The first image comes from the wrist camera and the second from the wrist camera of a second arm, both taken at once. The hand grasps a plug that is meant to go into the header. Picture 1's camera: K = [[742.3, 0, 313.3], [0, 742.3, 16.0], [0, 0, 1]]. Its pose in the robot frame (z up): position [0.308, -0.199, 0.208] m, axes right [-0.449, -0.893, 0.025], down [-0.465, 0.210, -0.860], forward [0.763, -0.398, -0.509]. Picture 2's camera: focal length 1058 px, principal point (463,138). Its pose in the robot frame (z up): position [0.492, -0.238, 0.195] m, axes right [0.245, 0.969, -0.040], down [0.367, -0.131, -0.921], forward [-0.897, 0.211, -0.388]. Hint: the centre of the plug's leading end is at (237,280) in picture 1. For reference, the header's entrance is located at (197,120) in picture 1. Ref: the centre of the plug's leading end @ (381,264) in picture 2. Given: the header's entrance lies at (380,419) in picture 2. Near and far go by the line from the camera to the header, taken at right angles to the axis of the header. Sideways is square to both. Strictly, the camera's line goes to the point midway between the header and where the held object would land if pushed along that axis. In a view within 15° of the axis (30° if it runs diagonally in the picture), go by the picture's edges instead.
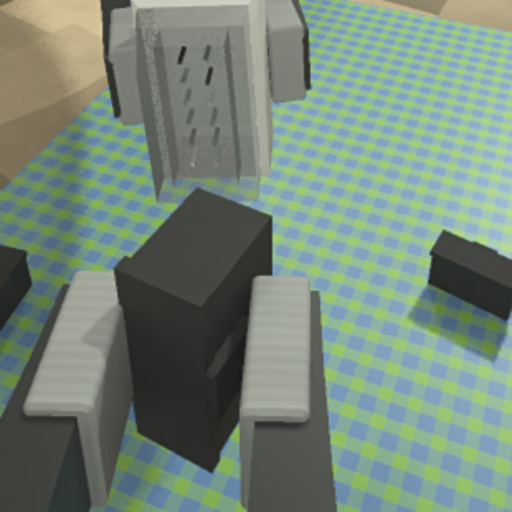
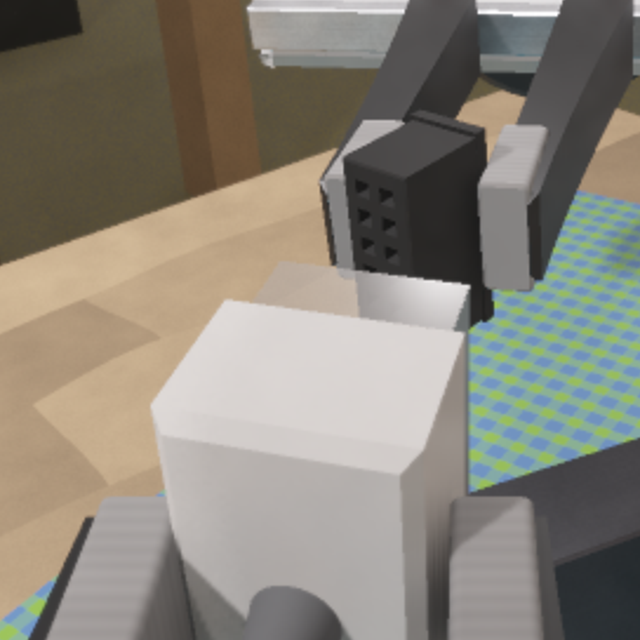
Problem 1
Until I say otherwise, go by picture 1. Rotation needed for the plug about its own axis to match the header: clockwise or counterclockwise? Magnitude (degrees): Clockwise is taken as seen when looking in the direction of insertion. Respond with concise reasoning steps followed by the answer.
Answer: Across its leading end, its midline runs from (203,265) to (273,295)
Matched to the header, that would run from (203,267) to (273,293)
So it's rolled about 4° clockwise
So: 4 deg counterclockwise
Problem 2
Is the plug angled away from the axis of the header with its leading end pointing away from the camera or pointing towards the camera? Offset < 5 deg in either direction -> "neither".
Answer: Towards
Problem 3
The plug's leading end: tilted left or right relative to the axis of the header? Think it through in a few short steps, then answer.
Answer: Leading end at (237,280)
10 mm back along its center line: (194,337)
If it were straight, that would be at (229,343)
The difference has a component of 35.0 px left
At about 8.22 px/mm, that's 35.0 / 8.22 = 4.3 mm
Its back end leans asin(4.3 / 10) = 25° that way, so its leading end points right
So: Right
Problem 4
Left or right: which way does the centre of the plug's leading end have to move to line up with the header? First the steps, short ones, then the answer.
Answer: Leading end at (237,280), header at (197,120)
Gap along the axis ≈ 31.9 mm
Pushed straight in, it lands at (255,137)
Its miss has a component of 59.8 px right
Scale that way ≈ 5.89 px/mm
Offset = 59.8 / 5.89 = 10.2 mm
So: Left
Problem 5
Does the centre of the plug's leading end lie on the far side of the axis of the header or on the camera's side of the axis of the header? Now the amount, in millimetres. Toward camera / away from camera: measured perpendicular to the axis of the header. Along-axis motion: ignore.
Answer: 1.5 mm to the far side
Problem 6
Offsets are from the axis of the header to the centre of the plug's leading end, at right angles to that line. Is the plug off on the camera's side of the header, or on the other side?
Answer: the other side
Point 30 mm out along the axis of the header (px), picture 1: (165,249)
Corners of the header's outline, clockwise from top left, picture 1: (152,46), (224,44), (238,186), (173,188)
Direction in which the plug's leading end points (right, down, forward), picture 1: [0.44, -0.42, 0.79]
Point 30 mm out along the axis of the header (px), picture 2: (448,257)
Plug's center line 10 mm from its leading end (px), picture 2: (430,232)
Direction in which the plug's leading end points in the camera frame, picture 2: [-0.62, 0.35, -0.70]
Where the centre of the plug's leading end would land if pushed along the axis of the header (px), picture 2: (293,433)
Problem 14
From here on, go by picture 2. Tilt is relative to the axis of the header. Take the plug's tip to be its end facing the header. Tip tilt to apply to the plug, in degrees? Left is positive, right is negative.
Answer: -24°
